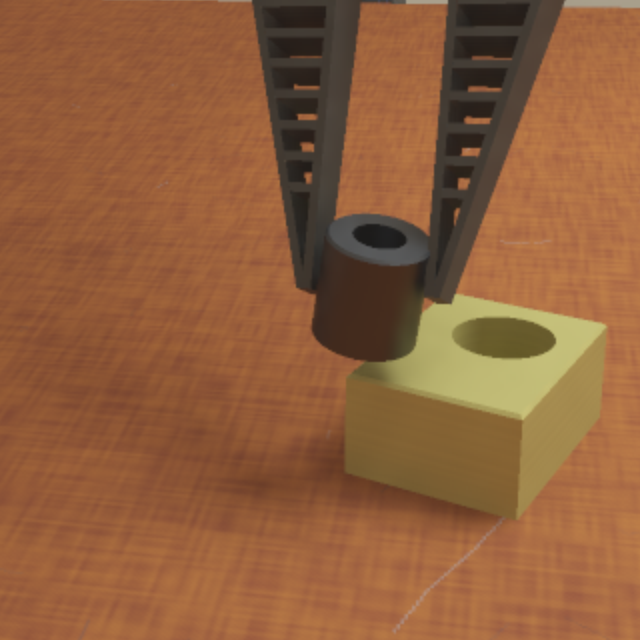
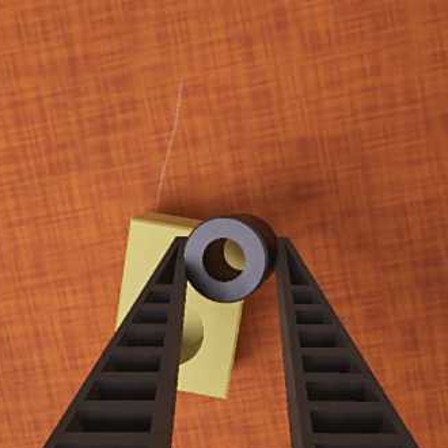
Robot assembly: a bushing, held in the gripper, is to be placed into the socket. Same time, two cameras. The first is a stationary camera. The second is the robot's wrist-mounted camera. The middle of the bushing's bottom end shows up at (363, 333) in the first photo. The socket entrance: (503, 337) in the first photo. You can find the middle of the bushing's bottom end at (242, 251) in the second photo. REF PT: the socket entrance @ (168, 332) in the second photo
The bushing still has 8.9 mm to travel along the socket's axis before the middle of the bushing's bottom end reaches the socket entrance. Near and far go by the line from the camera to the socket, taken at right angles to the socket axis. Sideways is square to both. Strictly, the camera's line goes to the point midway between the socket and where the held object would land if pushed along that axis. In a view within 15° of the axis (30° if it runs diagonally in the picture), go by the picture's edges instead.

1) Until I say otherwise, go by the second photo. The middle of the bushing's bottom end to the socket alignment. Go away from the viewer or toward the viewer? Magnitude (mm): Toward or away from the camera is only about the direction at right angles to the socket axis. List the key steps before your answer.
The second photo: leading end at (242, 251), socket at (168, 332)
The first photo: leading end at (363, 333), socket at (503, 337)
Let g be the gap along the axis, d the offset away from the second photo's camera, and s the offset to the right in the second photo
s ≈ 8.7 mm
In the second photo it looks -30.8 mm out along the axis: 0.36 g + 0.93 d - 0.07 s = -30.8
In the first photo it looks -1.3 mm out along the axis: 0.91 g + 0.32 d + 0.25 s = -1.3
Solving: g = 8.8 mm, d = -35.9 mm
=> 35.9 mm away

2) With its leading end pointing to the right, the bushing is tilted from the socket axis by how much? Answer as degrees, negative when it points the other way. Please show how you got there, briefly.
Leading end at (242, 251)
20 mm back along its center line: (226, 258)
If it were straight, that would be at (238, 263)
The difference has a component of 12.5 px to the left
At about 3.88 px/mm, that's 12.5 / 3.88 = 3.2 mm
Its back end leans asin(3.2 / 20) = 9° that way, so its leading end points to the right
=> +9
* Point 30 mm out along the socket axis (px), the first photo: (510, 210)
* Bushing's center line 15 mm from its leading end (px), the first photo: (373, 272)
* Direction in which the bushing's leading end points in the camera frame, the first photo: [-0.07, 0.89, 0.45]
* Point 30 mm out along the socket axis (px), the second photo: (146, 367)
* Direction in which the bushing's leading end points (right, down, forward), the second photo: [0.22, -0.03, 0.97]
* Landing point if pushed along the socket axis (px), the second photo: (243, 246)
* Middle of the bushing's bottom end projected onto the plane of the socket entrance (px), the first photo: (362, 371)

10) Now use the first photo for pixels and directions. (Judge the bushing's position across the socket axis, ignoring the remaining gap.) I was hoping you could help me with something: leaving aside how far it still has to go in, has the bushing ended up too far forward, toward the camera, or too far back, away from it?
forward

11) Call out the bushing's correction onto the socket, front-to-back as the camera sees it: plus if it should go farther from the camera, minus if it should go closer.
+21.5 mm
